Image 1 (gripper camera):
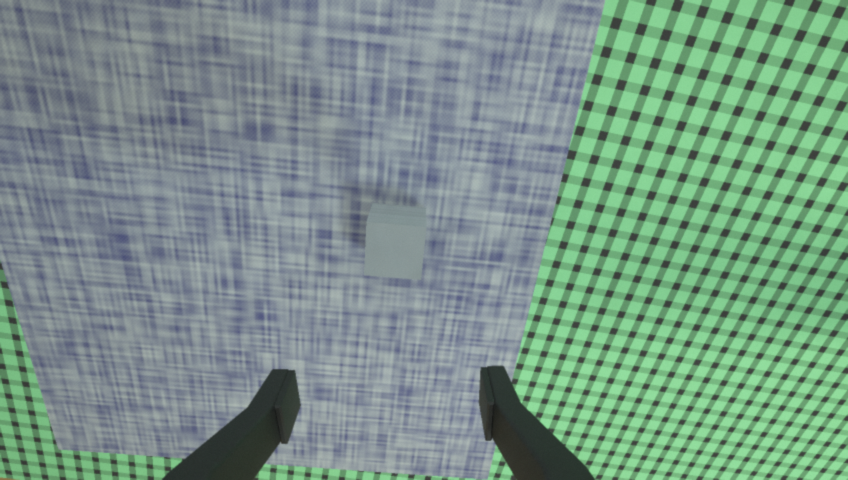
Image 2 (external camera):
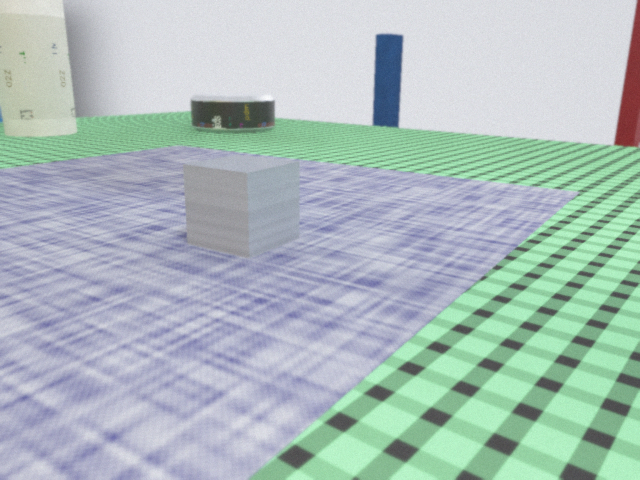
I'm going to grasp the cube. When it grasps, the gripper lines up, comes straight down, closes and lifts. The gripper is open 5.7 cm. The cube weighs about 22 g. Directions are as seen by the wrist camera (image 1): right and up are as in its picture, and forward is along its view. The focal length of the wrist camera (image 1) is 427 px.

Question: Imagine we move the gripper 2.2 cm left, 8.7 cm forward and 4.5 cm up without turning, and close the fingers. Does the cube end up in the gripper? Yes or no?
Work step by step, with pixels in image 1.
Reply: Open fingertips: (305, 242) and (415, 241)
Their height above the table: 1.6 cm
Way in: a finger hits the cube at (418, 238).
Answer: No
